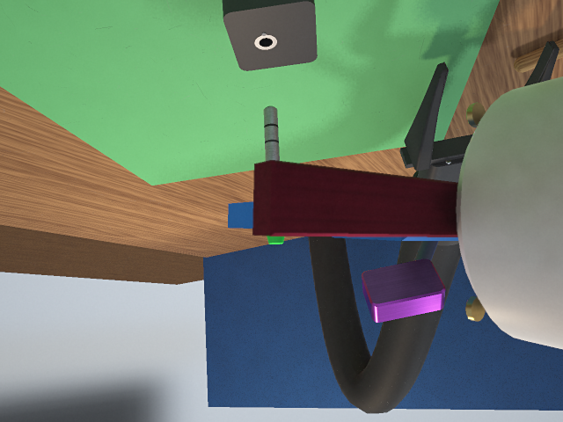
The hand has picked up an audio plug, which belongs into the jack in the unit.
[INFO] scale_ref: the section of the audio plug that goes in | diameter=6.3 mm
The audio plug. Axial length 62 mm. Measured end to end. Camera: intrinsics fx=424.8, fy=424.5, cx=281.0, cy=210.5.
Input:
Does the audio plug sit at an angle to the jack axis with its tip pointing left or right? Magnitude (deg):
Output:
right, 2°
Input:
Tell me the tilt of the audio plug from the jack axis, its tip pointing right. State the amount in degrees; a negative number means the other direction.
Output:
2
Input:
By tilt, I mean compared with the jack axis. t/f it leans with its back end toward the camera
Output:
false
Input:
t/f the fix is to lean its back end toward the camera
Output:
true
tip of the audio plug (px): [270, 108]
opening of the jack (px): [265, 42]
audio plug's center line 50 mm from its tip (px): [274, 215]
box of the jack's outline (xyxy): [259, 37, 272, 46]
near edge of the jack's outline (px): [265, 37]
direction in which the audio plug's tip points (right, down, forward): [-0.04, -0.98, 0.21]
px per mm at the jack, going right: 2.1
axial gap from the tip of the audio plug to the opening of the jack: 0.035 m
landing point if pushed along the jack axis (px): [264, 42]
